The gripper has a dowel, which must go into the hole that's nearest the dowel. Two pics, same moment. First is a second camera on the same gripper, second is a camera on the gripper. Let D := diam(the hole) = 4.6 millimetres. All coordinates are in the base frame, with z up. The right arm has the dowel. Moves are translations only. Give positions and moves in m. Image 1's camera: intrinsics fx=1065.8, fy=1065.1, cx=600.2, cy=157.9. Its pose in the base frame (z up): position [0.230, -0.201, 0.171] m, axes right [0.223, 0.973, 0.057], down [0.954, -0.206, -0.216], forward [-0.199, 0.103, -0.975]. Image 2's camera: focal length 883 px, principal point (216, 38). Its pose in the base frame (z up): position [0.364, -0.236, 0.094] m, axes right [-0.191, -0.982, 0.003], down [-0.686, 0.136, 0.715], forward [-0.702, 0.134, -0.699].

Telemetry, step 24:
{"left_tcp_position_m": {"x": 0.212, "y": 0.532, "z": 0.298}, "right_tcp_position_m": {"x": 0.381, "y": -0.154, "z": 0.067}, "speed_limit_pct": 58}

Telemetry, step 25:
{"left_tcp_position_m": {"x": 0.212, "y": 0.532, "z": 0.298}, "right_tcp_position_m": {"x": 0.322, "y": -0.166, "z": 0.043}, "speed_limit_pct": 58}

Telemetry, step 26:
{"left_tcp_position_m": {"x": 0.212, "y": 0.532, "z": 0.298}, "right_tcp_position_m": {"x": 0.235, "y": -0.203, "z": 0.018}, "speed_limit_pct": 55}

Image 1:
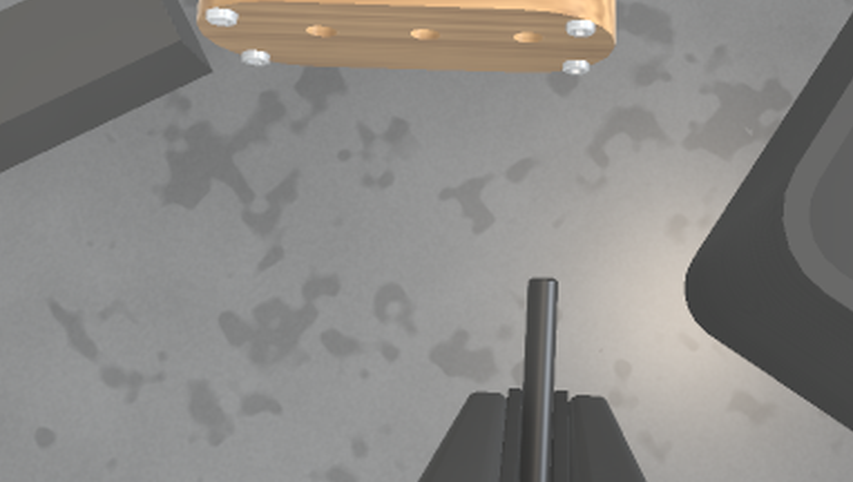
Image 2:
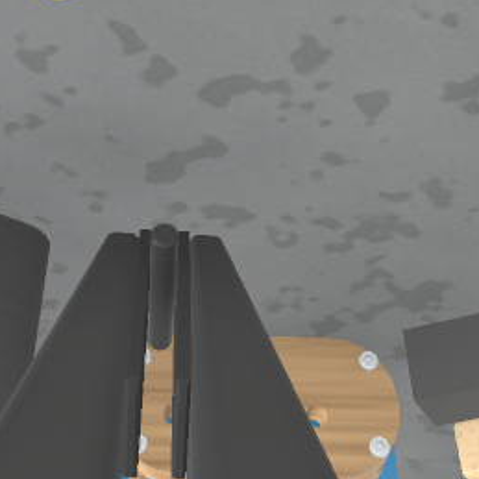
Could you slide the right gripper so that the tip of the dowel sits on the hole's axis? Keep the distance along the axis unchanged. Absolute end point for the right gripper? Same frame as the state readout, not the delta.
{"x": 0.234, "y": -0.206, "z": 0.017}

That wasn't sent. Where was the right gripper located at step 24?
{"x": 0.381, "y": -0.154, "z": 0.067}

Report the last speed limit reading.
55%
